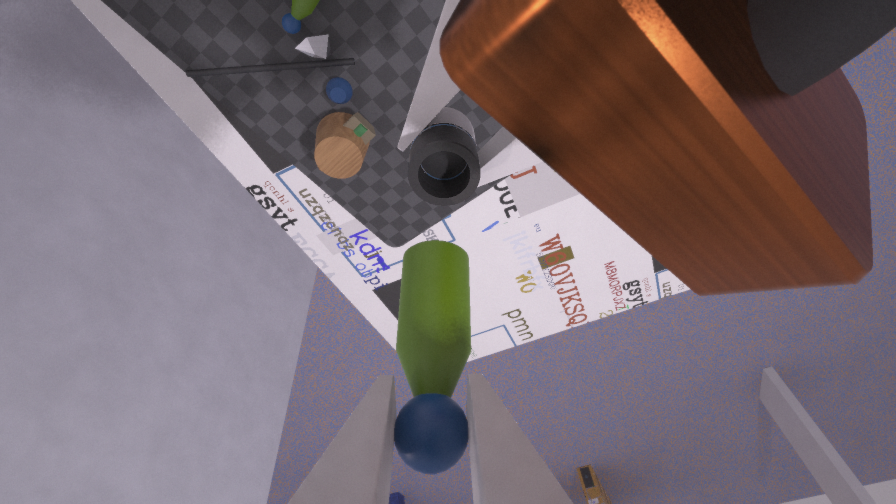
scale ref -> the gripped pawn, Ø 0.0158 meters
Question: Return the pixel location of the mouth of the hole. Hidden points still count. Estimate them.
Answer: (444, 175)

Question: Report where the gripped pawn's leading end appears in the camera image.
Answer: (436, 258)

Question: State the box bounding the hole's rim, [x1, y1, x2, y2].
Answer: [418, 151, 470, 198]

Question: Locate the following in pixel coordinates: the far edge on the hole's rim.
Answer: (444, 198)

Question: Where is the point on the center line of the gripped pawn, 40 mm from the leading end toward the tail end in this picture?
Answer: (431, 435)

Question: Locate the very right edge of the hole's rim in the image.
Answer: (470, 175)

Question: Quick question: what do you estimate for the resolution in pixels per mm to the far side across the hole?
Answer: 2.9

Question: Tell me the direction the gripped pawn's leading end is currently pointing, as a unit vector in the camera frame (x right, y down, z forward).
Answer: [0.01, -0.83, 0.56]

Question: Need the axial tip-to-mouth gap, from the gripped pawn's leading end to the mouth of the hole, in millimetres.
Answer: 39.8 mm

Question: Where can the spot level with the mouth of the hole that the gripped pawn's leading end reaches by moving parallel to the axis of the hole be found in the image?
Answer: (436, 179)

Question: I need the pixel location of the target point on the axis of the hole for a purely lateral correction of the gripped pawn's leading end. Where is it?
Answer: (445, 253)

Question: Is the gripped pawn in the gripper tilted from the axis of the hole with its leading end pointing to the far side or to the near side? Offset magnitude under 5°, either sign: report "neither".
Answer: Near side

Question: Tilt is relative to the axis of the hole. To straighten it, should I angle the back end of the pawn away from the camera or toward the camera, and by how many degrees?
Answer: Toward the camera, 18 degrees

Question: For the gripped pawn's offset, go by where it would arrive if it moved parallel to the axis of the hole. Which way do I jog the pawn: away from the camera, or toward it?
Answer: toward

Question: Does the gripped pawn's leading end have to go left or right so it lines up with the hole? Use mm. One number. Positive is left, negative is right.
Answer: -2.3

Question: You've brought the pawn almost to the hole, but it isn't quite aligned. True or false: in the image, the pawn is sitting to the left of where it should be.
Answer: True
